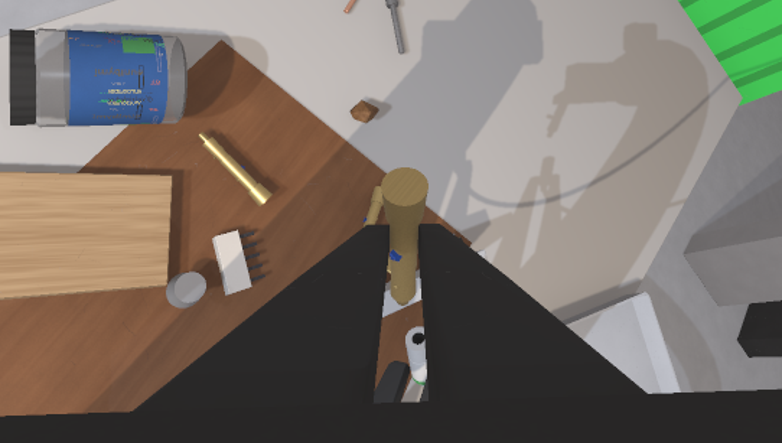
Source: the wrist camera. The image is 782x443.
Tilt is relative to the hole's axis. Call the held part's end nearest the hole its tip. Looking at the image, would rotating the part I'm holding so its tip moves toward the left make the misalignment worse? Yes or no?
Yes

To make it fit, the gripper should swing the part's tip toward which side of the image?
Right

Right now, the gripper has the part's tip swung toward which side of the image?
Left

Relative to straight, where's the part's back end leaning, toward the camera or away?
It's leaning toward the camera.

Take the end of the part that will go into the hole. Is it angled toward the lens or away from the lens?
Away from the lens

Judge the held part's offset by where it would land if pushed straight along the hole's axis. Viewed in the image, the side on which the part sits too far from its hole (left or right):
Left

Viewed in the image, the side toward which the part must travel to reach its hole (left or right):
Right
